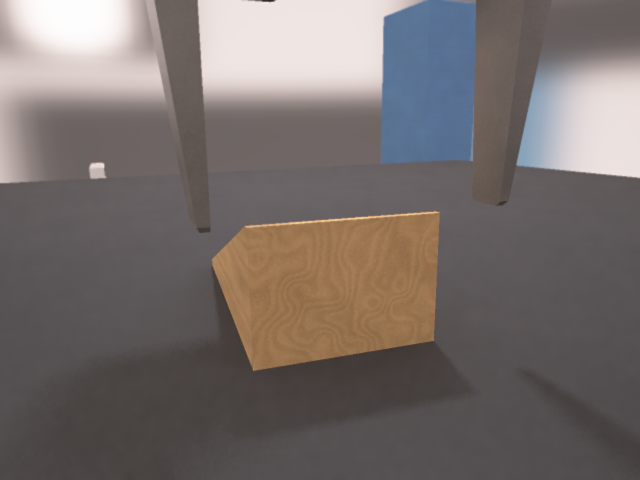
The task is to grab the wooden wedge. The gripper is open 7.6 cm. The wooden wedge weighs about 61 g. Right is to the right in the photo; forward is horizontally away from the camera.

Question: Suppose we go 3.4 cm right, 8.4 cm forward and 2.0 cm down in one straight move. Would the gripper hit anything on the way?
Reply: Yes
